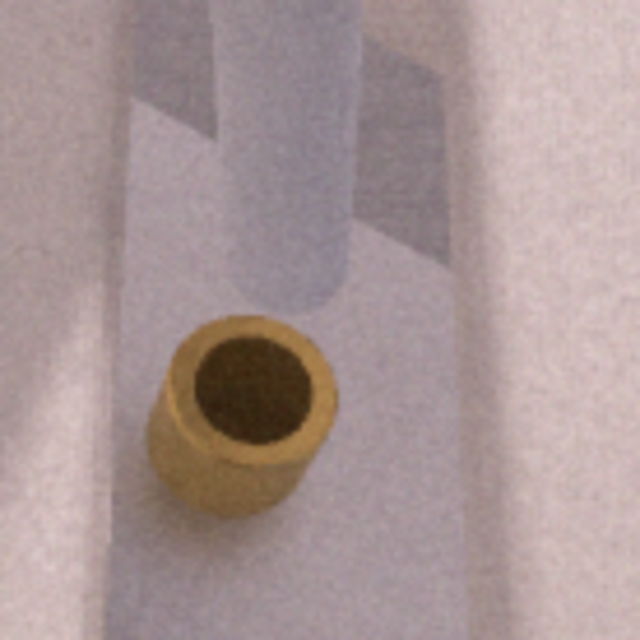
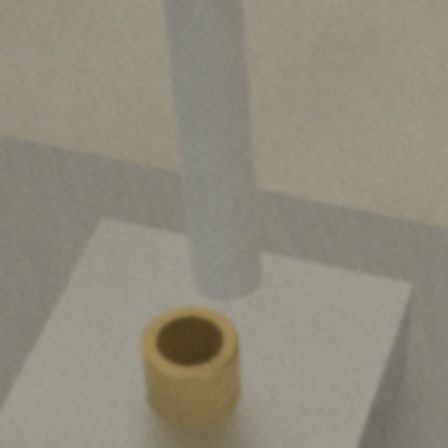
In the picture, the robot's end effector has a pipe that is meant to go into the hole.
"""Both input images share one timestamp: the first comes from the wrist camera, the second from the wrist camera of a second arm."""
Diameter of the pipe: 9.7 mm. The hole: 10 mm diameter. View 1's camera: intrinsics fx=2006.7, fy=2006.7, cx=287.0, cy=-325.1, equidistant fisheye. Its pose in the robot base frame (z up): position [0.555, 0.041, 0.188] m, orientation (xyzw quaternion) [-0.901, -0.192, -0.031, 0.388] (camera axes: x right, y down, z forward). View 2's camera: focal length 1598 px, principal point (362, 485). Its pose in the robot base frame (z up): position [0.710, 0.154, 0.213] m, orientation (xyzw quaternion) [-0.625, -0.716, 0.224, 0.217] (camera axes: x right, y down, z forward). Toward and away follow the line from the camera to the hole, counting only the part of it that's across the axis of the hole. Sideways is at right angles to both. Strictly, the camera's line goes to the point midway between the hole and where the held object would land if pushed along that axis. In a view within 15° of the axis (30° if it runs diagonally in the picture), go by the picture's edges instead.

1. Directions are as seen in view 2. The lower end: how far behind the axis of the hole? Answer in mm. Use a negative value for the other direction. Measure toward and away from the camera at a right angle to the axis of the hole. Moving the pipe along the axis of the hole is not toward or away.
0.3

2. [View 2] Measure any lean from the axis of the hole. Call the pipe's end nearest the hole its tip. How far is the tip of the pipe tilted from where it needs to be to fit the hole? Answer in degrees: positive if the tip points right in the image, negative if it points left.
+2°

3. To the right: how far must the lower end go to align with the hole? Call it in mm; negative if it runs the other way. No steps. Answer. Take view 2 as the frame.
-6.1

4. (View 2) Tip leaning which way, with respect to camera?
Toward the camera.

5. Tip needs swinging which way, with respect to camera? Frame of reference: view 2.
Away from the camera.
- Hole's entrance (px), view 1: (253, 389)
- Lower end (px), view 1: (287, 259)
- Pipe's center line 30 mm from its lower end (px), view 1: (287, 51)
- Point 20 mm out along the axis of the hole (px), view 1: (305, 282)
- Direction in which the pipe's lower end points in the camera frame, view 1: [0.00, 0.70, 0.72]
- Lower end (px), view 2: (228, 280)
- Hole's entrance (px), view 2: (189, 340)
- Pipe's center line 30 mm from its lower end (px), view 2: (210, 86)
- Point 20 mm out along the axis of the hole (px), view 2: (181, 243)
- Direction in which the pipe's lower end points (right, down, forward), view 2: [0.02, 0.74, 0.67]
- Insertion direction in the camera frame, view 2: [-0.03, 0.59, 0.81]
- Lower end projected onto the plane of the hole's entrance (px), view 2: (231, 336)
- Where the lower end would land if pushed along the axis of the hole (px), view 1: (258, 324)

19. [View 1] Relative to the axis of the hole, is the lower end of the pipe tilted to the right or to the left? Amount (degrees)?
Right, 11 deg

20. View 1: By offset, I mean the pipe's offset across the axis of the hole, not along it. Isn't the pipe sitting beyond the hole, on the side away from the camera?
Yes
